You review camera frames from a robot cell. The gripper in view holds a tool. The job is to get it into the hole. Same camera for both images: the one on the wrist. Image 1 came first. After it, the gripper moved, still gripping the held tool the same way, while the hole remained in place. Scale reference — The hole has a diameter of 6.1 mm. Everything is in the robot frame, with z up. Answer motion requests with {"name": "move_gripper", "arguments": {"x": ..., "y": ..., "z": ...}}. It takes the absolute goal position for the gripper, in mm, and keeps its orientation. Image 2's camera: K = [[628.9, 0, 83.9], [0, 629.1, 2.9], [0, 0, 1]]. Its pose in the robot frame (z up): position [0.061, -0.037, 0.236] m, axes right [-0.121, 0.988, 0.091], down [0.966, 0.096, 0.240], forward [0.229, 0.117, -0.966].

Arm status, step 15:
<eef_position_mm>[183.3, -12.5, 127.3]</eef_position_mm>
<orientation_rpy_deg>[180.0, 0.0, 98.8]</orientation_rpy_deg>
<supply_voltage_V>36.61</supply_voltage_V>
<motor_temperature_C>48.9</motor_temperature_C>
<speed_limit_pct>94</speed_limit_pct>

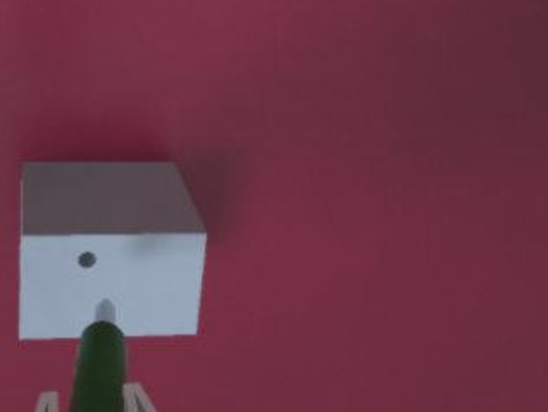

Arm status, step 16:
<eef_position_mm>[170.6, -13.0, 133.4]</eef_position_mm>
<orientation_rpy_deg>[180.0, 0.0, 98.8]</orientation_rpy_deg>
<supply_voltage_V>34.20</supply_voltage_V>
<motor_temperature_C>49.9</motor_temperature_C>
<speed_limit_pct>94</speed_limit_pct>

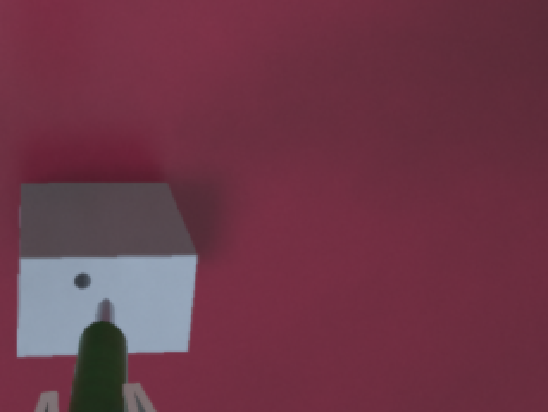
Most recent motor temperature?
49.9 C
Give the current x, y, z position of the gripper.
[170.6, -13.0, 133.4]
